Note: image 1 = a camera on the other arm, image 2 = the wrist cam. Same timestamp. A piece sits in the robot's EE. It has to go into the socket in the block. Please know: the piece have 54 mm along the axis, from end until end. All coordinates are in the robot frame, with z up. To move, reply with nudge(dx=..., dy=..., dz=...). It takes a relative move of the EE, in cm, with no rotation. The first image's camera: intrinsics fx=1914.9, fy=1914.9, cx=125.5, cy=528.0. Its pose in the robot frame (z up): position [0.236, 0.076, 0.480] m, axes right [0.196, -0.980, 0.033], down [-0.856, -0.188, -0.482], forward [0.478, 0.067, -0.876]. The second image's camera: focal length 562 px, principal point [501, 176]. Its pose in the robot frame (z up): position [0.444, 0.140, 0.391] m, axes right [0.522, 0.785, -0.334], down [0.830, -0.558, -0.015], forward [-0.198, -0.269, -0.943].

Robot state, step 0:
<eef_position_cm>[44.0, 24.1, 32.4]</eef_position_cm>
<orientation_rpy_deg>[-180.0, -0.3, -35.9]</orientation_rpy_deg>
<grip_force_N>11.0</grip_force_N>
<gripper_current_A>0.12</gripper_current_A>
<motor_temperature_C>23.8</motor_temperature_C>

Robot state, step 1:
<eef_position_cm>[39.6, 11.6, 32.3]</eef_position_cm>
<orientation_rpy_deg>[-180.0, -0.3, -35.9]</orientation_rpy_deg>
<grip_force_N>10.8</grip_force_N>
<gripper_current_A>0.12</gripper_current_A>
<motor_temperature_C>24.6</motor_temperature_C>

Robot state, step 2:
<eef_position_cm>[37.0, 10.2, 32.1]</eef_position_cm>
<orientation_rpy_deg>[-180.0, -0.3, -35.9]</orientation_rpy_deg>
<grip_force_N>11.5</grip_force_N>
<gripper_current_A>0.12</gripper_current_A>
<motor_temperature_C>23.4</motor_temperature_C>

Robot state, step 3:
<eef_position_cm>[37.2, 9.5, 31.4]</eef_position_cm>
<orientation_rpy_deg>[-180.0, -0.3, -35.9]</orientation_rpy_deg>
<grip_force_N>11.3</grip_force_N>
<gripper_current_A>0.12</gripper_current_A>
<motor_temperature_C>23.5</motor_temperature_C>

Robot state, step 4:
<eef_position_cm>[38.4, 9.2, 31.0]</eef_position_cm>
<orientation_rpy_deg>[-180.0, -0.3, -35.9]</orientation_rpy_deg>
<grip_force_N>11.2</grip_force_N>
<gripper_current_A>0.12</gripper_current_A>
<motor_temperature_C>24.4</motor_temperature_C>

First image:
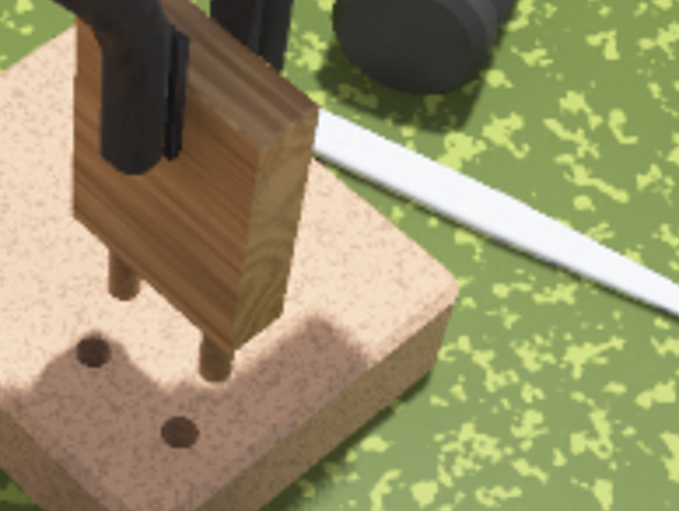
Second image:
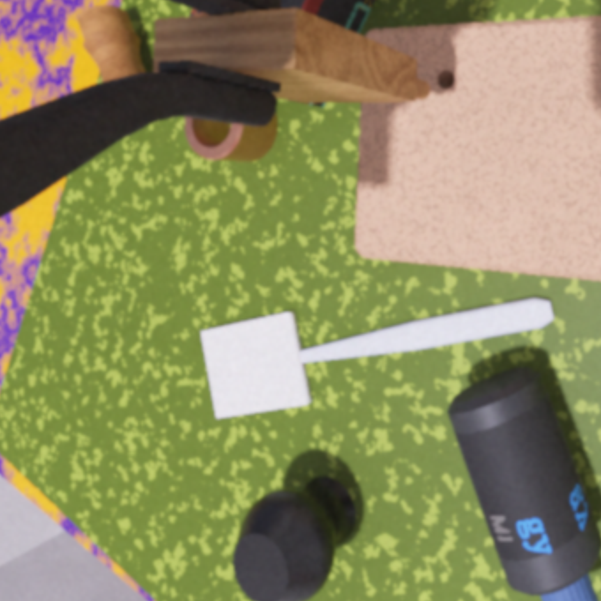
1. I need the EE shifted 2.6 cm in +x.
nudge(dx=2.6, dy=0.0, dz=0.0)
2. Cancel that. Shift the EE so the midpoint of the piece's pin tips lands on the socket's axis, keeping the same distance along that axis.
nudge(dx=-0.3, dy=0.3, dz=0.0)
